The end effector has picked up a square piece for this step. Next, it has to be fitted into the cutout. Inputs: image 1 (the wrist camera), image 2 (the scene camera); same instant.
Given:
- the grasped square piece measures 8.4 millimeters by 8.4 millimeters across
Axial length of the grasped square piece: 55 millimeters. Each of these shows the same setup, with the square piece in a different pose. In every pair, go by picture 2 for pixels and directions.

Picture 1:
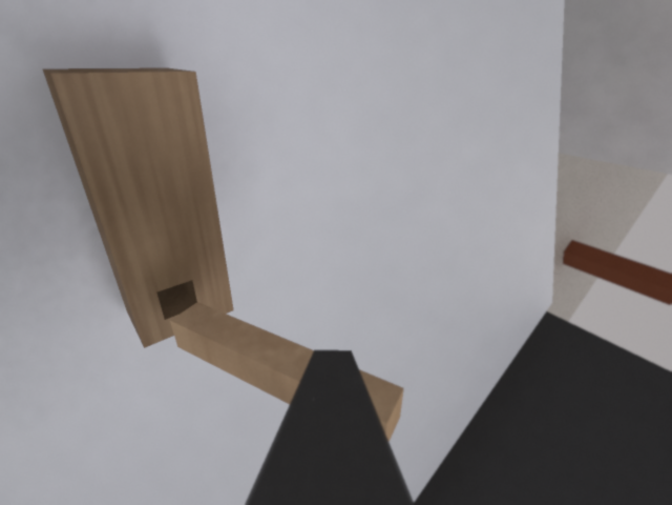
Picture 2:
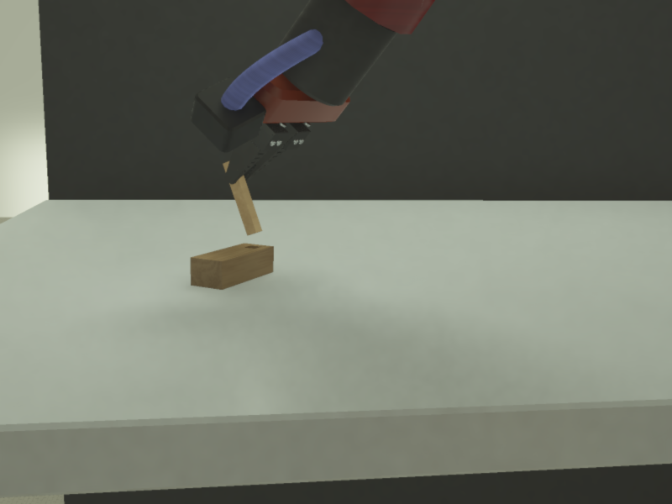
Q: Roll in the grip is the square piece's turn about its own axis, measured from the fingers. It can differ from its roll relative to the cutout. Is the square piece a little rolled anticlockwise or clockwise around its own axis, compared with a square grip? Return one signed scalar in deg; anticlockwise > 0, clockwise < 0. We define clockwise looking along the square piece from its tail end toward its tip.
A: 0
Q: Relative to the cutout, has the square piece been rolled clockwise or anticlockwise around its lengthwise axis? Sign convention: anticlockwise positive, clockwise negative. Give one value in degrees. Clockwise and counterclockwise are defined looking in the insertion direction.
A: 0
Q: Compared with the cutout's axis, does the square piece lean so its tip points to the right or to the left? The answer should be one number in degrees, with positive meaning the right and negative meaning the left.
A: 19
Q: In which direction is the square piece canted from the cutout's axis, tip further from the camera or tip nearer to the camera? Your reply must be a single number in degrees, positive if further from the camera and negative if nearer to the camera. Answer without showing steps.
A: -11
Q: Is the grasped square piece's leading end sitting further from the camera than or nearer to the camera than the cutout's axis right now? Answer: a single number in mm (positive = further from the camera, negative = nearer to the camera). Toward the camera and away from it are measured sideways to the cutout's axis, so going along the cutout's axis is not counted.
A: 0
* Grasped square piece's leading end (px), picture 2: [254, 233]
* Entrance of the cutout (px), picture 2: [252, 247]
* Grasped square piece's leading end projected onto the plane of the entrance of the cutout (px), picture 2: [254, 247]

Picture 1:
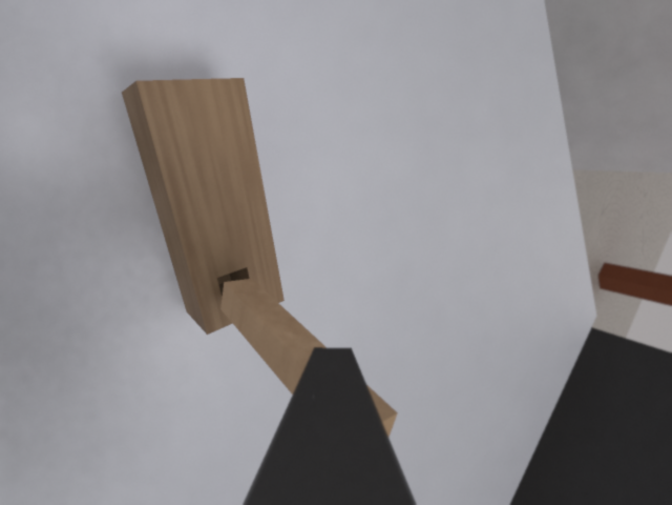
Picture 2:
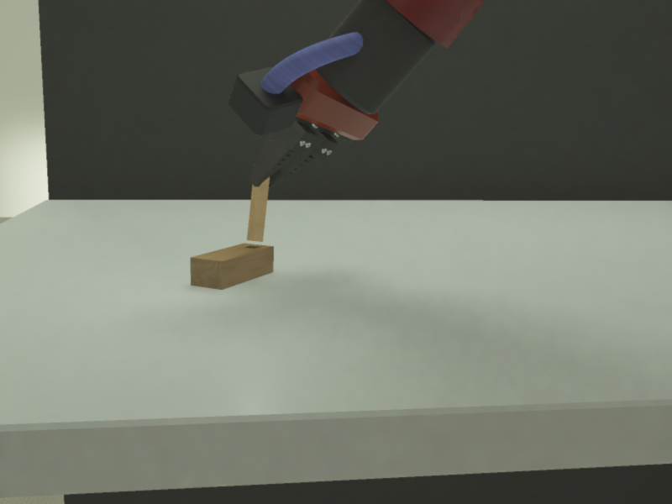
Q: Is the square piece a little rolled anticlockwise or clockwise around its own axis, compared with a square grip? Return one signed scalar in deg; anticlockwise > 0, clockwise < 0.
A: -15
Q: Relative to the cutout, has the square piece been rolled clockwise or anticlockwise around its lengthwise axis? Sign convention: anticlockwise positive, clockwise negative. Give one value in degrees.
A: -15
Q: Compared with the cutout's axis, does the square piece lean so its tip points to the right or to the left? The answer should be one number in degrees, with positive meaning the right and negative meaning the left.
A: -6
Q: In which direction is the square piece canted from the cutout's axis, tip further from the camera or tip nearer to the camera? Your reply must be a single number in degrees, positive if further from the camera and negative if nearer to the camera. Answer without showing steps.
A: -10
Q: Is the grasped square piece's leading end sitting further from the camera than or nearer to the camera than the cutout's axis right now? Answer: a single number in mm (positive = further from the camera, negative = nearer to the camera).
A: -1
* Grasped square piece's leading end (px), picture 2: [254, 241]
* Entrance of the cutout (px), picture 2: [252, 247]
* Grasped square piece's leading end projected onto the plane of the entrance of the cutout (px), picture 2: [254, 247]

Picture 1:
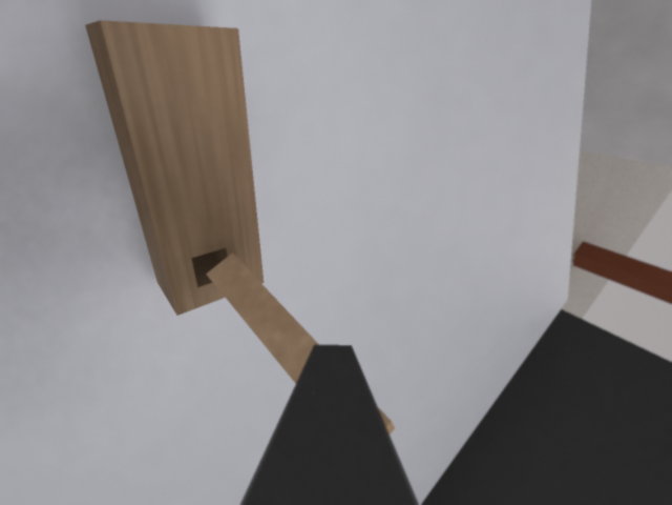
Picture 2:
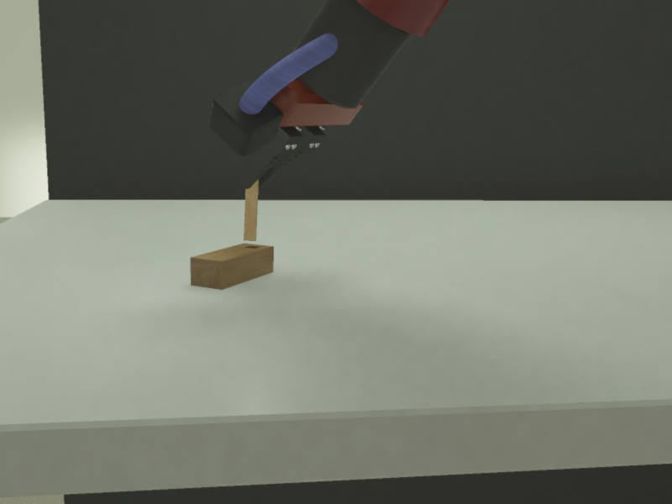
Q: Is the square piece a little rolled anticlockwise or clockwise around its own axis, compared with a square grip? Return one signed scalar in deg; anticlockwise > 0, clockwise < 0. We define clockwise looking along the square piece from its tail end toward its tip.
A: 27
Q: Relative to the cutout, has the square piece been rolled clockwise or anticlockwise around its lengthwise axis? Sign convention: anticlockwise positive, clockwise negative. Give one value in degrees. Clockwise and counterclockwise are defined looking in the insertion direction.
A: 26
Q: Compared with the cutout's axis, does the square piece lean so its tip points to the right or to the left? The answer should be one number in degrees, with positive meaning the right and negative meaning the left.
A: -2
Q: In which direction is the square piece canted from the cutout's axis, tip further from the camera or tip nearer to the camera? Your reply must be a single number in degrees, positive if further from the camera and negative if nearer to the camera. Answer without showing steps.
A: -11
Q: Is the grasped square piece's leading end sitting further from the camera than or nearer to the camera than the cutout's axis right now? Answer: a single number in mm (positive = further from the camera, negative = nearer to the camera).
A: 1
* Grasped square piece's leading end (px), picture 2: [249, 240]
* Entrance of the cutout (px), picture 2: [252, 247]
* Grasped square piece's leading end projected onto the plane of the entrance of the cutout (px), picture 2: [249, 246]
